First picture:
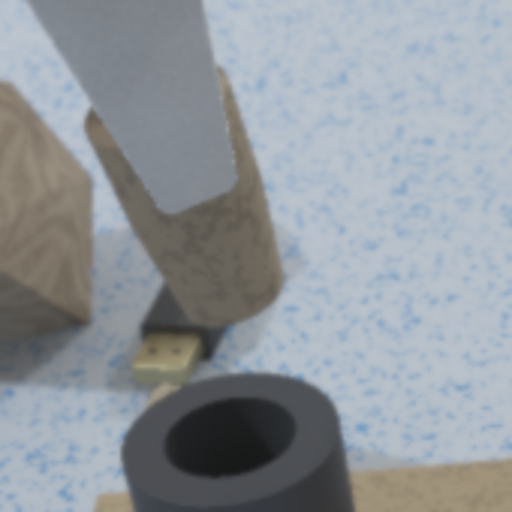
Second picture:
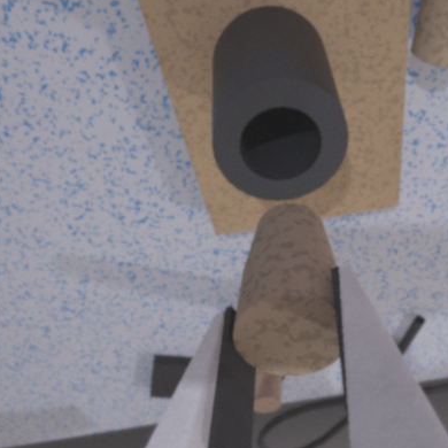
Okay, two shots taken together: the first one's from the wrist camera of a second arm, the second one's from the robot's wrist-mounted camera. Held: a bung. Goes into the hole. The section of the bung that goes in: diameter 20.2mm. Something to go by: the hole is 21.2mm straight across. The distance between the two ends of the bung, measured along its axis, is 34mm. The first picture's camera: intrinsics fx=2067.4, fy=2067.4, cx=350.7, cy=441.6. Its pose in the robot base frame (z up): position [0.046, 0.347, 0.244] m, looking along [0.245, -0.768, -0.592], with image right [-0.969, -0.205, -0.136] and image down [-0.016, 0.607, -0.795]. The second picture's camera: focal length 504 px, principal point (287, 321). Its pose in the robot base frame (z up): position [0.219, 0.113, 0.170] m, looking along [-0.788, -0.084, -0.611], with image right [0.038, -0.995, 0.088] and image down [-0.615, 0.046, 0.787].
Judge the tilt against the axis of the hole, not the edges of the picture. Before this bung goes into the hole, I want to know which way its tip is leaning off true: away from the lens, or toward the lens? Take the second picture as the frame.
Away from the lens

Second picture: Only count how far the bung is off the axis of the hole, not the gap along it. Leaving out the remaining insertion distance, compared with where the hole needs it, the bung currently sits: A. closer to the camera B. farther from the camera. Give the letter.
B

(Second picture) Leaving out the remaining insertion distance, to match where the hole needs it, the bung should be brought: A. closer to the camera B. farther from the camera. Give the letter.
A

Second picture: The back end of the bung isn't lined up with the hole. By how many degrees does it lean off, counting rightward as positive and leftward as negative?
-4.1°

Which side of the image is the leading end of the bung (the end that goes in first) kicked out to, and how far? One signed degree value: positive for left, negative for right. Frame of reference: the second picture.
-4.1°
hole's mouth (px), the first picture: (229, 436)
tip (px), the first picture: (234, 293)
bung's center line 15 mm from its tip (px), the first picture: (201, 212)
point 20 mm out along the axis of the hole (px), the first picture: (207, 331)
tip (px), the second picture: (290, 232)
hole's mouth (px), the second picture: (280, 145)
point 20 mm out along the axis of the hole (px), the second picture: (287, 195)
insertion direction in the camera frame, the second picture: [-0.09, -0.79, 0.61]
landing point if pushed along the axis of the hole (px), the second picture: (281, 164)
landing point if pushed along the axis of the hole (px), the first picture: (263, 436)

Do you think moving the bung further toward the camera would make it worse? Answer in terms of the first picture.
Yes

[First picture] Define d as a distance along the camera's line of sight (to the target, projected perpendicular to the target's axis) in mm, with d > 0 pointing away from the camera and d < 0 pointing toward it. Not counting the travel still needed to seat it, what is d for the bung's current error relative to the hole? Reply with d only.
-2
